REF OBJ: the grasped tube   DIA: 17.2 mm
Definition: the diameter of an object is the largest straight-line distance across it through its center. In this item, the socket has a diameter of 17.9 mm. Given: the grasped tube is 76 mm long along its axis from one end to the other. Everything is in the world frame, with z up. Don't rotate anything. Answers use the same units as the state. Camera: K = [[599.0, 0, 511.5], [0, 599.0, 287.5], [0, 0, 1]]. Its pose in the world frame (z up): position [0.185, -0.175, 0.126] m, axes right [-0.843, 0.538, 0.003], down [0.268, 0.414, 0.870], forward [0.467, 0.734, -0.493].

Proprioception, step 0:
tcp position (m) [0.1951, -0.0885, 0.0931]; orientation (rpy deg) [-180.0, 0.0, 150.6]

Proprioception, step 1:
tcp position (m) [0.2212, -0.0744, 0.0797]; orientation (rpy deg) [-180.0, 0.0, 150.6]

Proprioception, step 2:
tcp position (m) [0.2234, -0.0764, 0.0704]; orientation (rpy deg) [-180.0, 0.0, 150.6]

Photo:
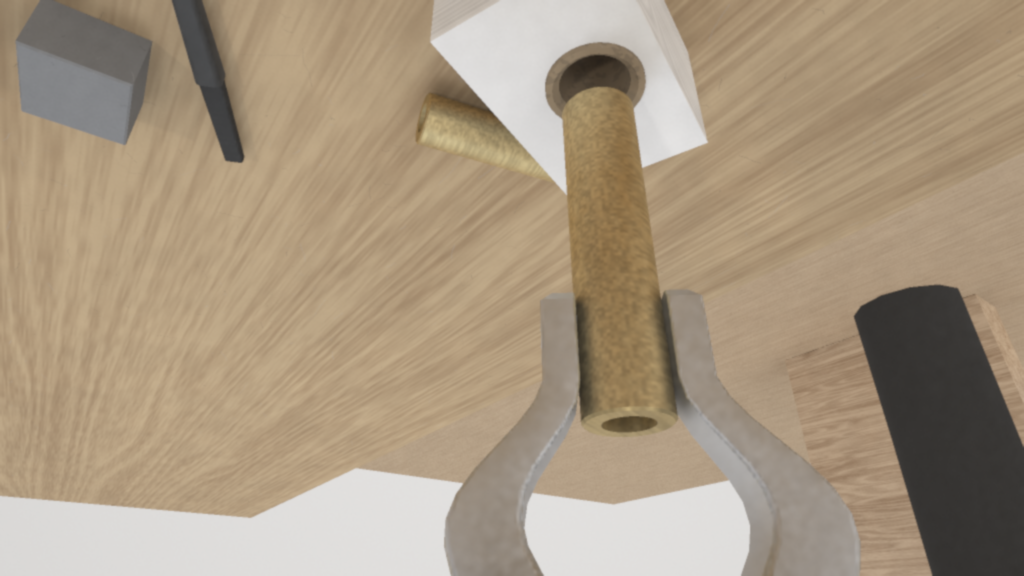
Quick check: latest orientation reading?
[-180.0, 0.0, 150.6]

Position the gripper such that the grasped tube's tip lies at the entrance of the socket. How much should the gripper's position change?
[0.0000, 0.0000, -0.0086]
